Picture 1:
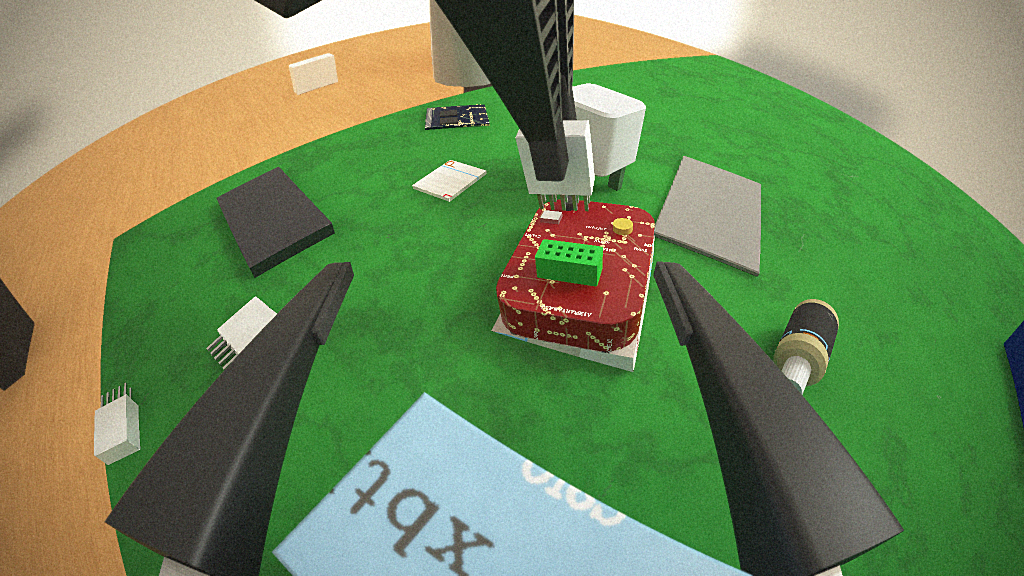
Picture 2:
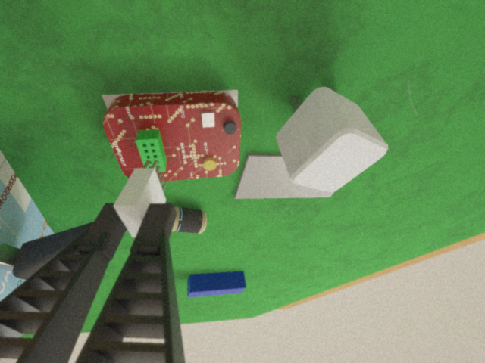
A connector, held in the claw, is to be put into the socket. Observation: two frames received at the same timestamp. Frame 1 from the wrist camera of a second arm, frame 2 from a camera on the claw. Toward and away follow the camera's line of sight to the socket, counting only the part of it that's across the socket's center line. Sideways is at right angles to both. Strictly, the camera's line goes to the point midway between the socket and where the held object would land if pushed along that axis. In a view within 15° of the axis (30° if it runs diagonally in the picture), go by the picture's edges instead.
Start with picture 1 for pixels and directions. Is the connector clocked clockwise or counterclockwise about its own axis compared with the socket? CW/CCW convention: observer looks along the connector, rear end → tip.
counterclockwise
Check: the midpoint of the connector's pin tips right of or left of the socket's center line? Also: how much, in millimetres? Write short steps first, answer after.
Tip at [565, 205], socket at [569, 251]
Gap along the axis ≈ 14.8 mm
Pushed straight in, it lands at [567, 243]
Its miss has a component of 1.8 px left
Scale that way ≈ 3.06 px/mm
Offset = 1.8 / 3.06 = 0.6 mm
So: left, 0.6 mm
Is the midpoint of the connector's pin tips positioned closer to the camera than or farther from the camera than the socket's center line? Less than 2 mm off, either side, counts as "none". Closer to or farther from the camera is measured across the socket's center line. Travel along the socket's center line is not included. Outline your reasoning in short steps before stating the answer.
Picture 1: tip at [565, 205], socket at [569, 251]
Picture 2: tip at [156, 173], socket at [151, 156]
Let g be the gap along the axis, d the offset away from picture 1's camera, and s the offset to the right in picture 1
s ≈ -0.6 mm
In picture 1 it looks 14.5 mm out along the axis: 0.79 g + 0.62 d = 14.5
In picture 2 it looks 6.8 mm out along the axis: 0.62 g - 0.45 d + 0.64 s = 6.8
Solving: g = 14.8 mm, d = 4.5 mm
So: farther
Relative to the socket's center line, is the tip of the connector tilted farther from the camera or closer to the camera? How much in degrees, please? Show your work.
If it were straight, the connector would be seen about 58° from end-on
It's seen about 48° from end-on
Its rear end leans 58 - 48 = 10° closer to the camera, so its tip points farther from the camera
So: farther, 10 deg
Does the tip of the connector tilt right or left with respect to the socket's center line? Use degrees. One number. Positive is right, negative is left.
4
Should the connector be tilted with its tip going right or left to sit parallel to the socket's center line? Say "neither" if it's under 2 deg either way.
left
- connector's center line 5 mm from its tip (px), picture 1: [563, 193]
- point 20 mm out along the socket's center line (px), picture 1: [566, 198]
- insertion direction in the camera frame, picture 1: [0.12, 0.73, 0.67]
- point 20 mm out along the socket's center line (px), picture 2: [146, 184]
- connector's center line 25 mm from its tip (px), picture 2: [137, 216]
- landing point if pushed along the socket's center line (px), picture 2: [159, 153]
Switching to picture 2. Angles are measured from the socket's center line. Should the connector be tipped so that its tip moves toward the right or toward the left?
Its tip should move toward the left.
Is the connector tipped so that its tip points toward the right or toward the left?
Its tip points toward the right.
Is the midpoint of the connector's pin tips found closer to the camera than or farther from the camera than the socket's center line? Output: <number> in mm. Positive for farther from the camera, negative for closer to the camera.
-3.0
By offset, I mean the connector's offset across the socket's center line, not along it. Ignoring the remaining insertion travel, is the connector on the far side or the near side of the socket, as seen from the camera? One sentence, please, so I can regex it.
It is on the near side.
